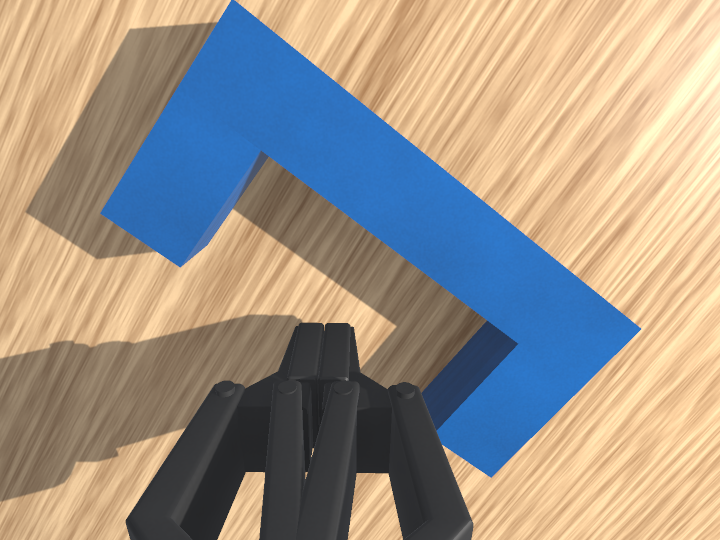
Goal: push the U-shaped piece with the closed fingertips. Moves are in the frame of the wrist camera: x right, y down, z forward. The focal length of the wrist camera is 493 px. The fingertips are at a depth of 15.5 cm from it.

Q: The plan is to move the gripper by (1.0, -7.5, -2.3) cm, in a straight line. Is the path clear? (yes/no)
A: no

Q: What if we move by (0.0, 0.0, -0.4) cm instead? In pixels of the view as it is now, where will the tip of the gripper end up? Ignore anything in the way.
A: (324, 357)
